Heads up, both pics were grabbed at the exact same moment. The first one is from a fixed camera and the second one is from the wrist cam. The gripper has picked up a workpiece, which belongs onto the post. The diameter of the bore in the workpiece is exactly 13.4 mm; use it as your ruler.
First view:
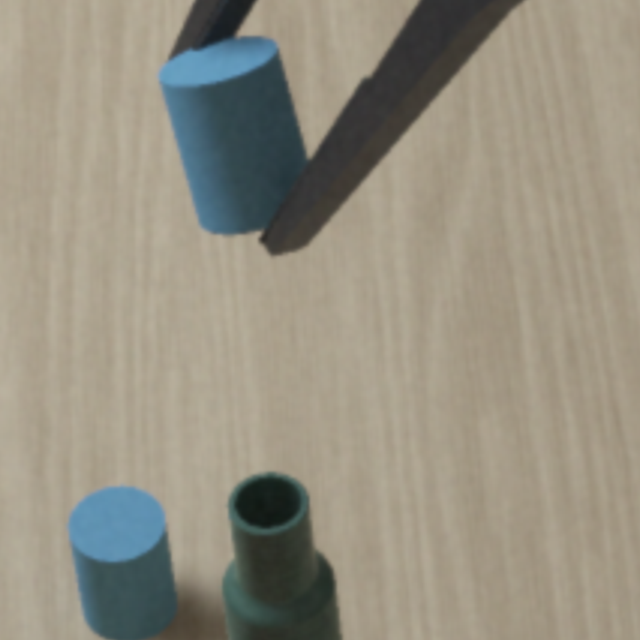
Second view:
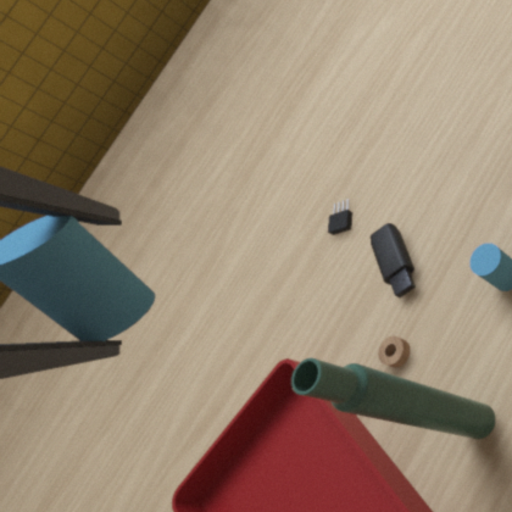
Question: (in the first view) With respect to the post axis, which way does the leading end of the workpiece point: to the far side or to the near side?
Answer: Near side
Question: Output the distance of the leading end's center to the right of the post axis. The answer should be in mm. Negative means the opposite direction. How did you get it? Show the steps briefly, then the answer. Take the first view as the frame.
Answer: Leading end at (258, 209), post at (268, 502)
Gap along the axis ≈ 59.7 mm
Pushed straight on, it lands at (291, 481)
Its miss has a component of 25.2 px right
Scale that way ≈ 6.55 px/mm
Offset = 25.2 / 6.55 = 3.8 mm
Final answer: 3.8
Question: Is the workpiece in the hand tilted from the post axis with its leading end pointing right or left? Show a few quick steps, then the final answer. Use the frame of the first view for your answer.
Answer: Leading end at (258, 209)
20 mm back along its center line: (223, 82)
If it were straight, that would be at (246, 110)
The difference has a component of 19.5 px left
At about 7.08 px/mm, that's 19.5 / 7.08 = 2.8 mm
Its rear end leans asin(2.8 / 20) = 8° that way, so its leading end points right
Final answer: Right
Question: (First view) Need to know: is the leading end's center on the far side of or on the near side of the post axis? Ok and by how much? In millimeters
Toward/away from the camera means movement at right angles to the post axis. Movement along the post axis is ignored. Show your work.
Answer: The first view: leading end at (258, 209), post at (268, 502)
The second view: leading end at (119, 316), post at (305, 376)
Let g be the gap along the axis, d the offset away from the first view's camera, and s the offset to the right in the first view
s ≈ 3.9 mm
In the first view it looks 41.6 mm out along the axis: 0.65 g + 0.76 d = 41.6
In the second view it looks 42.1 mm out along the axis: 0.76 g - 0.16 d - 0.63 s = 42.1
Solving: g = 59.4 mm, d = 3.9 mm
Final answer: 3.9 mm to the far side
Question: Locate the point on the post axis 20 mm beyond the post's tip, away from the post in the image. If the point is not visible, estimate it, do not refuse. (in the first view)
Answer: (257, 415)
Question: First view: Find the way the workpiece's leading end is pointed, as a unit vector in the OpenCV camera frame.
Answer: [0.26, 0.92, 0.29]
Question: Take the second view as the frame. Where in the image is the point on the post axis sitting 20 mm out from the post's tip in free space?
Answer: (252, 362)
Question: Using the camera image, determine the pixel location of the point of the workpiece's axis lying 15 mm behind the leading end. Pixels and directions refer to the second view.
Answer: (62, 268)
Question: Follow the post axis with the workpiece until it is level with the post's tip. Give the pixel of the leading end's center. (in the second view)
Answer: (318, 371)
